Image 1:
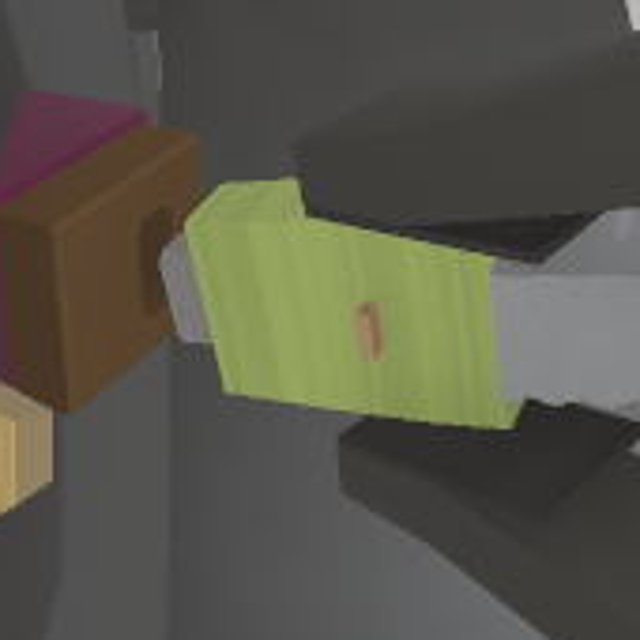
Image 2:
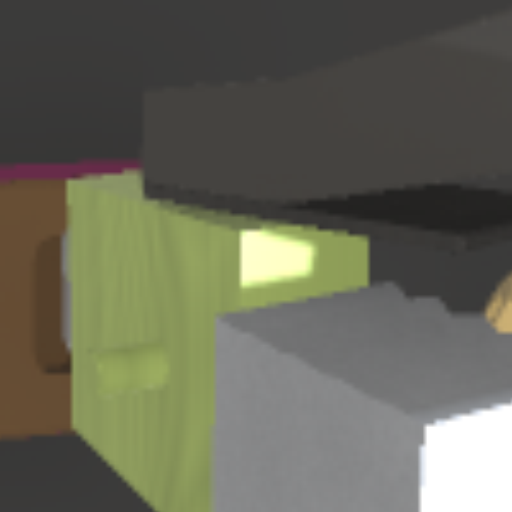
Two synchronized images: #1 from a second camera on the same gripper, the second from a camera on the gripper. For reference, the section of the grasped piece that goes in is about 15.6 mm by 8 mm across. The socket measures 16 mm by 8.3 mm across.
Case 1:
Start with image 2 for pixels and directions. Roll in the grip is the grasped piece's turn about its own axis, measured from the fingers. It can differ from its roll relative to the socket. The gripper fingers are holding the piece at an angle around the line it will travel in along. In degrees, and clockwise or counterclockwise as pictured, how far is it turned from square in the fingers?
5 degrees, counterclockwise

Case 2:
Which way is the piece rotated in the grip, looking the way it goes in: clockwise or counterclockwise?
counterclockwise

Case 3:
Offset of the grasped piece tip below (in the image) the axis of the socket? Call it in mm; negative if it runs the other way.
-2.5

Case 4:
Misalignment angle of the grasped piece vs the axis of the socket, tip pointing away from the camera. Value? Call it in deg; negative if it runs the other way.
1

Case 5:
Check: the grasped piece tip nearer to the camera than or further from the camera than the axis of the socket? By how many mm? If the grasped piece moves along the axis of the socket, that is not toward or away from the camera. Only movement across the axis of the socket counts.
0.7 mm further

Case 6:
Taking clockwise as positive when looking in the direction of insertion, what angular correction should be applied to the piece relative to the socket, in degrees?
5°
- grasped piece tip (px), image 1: [181, 287]
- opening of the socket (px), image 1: [156, 262]
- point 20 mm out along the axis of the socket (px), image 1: [277, 290]
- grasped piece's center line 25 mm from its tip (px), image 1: [341, 294]
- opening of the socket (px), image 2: [67, 304]
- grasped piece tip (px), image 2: [93, 285]
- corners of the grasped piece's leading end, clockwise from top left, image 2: [61, 225], [122, 216], [125, 343], [64, 353]
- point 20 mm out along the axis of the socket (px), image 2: [145, 316]
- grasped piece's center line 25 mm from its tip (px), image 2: [187, 337]
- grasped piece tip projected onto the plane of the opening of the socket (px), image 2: [75, 283]
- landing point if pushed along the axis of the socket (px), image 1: [153, 280]
